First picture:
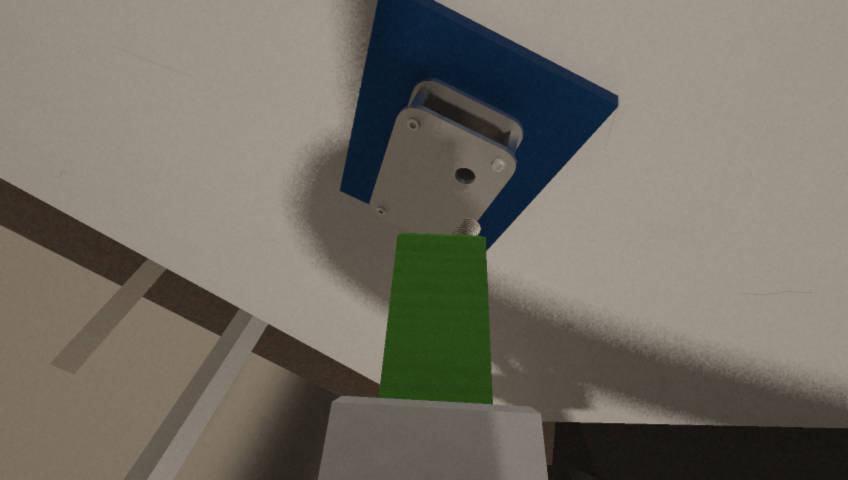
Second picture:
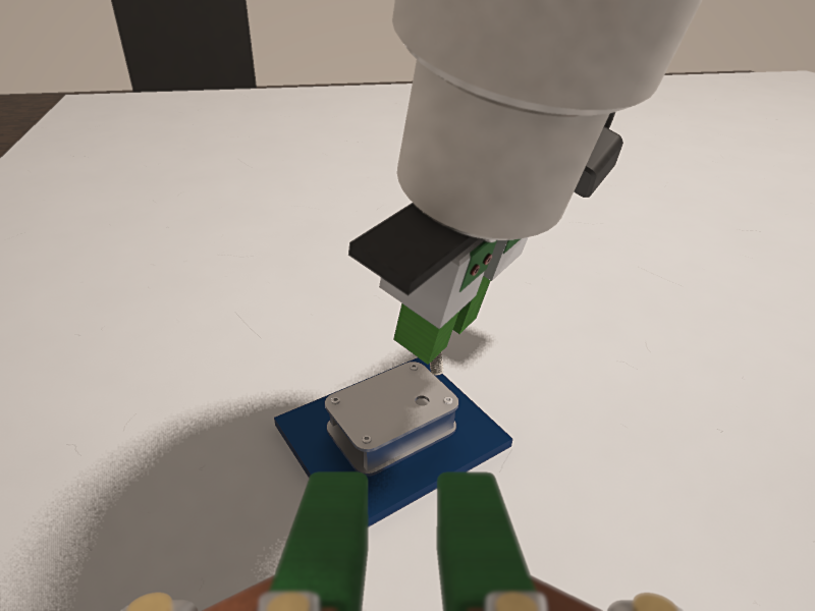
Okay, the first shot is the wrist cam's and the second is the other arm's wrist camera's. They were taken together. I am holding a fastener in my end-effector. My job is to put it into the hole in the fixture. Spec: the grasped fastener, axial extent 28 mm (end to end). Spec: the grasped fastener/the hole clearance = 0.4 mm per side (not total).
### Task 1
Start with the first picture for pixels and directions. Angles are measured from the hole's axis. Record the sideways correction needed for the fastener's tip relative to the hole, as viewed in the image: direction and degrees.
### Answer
Left, 16°

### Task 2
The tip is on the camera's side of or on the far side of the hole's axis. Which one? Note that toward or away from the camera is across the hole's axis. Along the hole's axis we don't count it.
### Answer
camera's side

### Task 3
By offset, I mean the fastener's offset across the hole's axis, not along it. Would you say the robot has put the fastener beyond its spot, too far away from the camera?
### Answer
No

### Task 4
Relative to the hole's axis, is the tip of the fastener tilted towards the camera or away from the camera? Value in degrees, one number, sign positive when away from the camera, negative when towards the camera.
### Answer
3

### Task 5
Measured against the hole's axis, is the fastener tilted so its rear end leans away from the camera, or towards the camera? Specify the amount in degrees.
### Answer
3 degrees towards
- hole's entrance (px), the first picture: (465, 176)
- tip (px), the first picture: (471, 225)
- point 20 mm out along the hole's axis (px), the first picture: (449, 220)
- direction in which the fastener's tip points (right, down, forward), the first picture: [0.53, -0.61, 0.59]
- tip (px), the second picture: (437, 372)
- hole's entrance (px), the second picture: (422, 400)
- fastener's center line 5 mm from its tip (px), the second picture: (436, 362)
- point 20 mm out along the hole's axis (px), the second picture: (423, 368)
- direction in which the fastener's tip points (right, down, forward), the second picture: [0.13, 0.93, 0.35]
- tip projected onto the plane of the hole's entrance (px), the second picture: (434, 405)
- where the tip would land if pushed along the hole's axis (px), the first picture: (485, 178)

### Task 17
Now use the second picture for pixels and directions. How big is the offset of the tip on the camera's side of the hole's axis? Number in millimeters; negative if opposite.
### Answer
2.9

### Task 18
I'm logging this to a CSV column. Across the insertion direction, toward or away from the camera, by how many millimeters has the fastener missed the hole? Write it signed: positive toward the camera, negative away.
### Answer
2.9

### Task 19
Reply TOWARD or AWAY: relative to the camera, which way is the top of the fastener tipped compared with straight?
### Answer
AWAY

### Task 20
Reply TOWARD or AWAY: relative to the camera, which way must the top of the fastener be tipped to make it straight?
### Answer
TOWARD
